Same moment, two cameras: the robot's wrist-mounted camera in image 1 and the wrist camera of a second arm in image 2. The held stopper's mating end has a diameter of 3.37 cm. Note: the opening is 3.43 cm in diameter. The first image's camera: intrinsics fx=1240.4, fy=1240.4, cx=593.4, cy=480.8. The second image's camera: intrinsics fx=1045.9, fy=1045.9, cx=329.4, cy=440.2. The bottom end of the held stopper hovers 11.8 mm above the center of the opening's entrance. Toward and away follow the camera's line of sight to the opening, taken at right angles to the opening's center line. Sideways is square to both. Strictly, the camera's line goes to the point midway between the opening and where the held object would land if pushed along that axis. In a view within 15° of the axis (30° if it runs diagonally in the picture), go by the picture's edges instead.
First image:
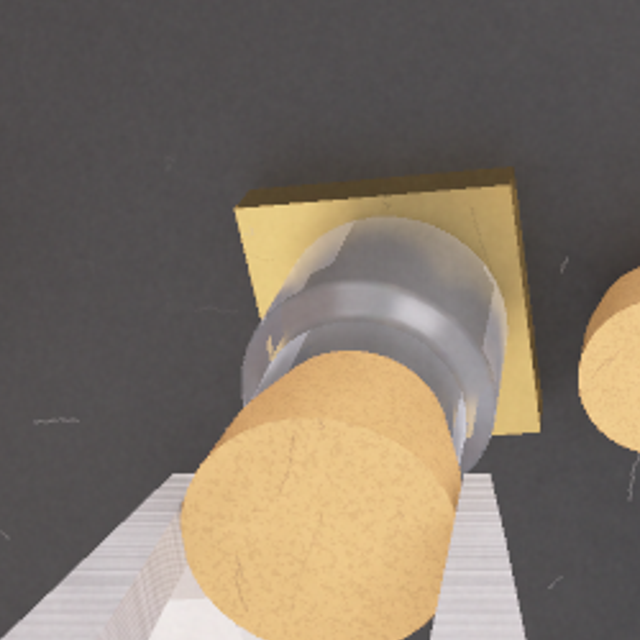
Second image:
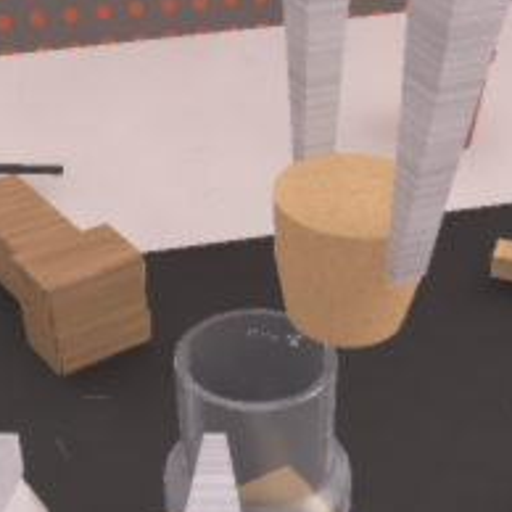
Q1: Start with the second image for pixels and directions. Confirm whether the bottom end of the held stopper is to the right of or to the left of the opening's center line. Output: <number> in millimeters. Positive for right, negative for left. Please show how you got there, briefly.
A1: Leading end at (344, 310), opening at (255, 355)
Gap along the axis ≈ 11.8 mm
Pushed straight in, it lands at (342, 350)
Its miss has a component of 86.8 px right
Scale that way ≈ 4.16 px/mm
Offset = 86.8 / 4.16 = 20.9 mm
Final answer: 20.9
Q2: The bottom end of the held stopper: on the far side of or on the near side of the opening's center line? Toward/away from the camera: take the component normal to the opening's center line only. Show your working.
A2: The second image: leading end at (344, 310), opening at (255, 355)
The first image: leading end at (357, 434), opening at (332, 504)
Let g be the gap along the axis, d the offset away from the second image's camera, and s the offset to the right in the second image
s ≈ 20.9 mm
In the second image it looks 10.3 mm out along the axis: 0.79 g + 0.62 d - 0.03 s = 10.3
In the first image it looks 0.0 mm across the axis (right is positive): -0.99 d + 0.13 s = 0.0
Solving: g = 11.7 mm, d = 2.7 mm
Final answer: far side
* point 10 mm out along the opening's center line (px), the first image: (321, 537)
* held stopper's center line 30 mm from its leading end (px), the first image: (323, 538)
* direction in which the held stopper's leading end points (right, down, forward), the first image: [-0.02, -0.48, 0.88]
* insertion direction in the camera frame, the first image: [0.00, -0.50, 0.86]
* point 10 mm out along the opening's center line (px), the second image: (255, 322)
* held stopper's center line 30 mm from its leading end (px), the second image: (355, 197)
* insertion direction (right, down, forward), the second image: [-0.03, 0.73, 0.68]
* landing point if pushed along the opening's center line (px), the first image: (369, 399)
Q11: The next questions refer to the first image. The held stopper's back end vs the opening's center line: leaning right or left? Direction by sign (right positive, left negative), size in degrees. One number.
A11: 1
